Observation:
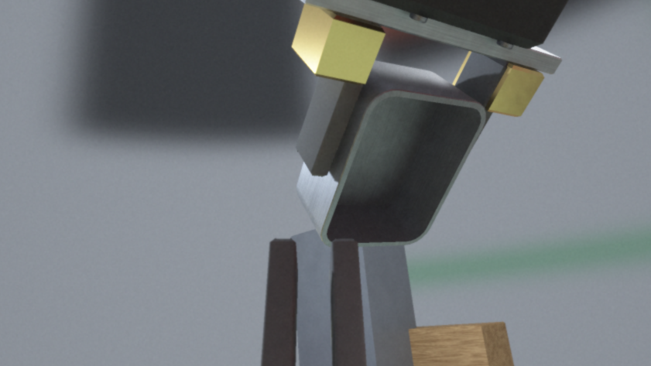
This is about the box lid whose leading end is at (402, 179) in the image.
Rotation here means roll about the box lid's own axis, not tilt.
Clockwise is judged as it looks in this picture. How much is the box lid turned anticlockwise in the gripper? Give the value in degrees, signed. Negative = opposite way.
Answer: 2

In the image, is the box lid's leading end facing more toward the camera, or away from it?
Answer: toward
